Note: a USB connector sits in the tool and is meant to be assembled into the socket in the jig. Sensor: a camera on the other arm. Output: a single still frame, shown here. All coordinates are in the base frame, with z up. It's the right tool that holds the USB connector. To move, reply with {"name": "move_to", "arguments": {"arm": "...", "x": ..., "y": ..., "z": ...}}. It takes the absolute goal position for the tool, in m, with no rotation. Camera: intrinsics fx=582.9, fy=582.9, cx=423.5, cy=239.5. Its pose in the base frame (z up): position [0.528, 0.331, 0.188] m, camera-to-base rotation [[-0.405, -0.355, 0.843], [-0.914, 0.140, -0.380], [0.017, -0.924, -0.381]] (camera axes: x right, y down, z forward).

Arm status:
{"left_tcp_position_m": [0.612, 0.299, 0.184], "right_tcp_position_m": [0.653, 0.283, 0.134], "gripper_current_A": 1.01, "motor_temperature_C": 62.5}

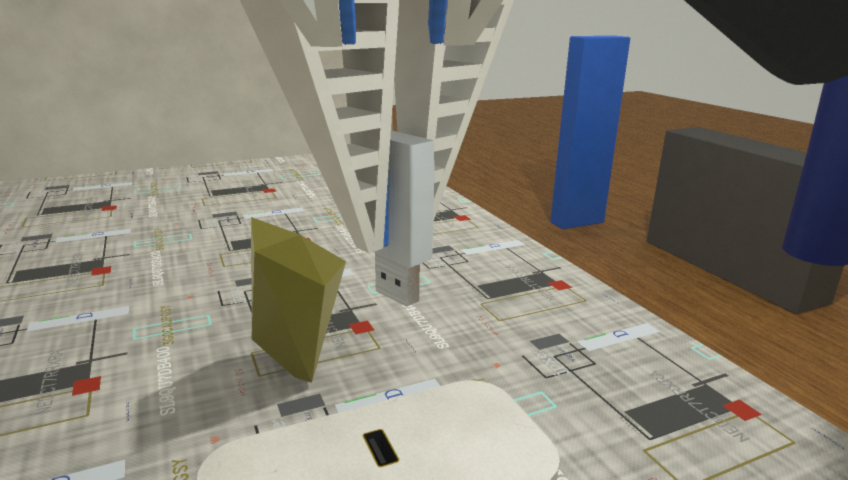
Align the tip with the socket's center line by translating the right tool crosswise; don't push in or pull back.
{"name": "move_to", "arguments": {"arm": "right", "x": 0.644, "y": 0.291, "z": 0.134}}
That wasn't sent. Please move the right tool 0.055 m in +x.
{"name": "move_to", "arguments": {"arm": "right", "x": 0.708, "y": 0.283, "z": 0.134}}
